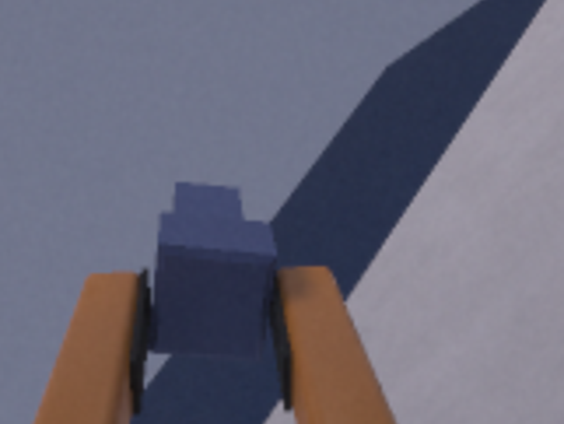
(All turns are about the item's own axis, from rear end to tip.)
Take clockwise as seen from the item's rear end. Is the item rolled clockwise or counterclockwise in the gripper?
clockwise
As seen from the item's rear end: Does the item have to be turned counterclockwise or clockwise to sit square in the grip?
counterclockwise
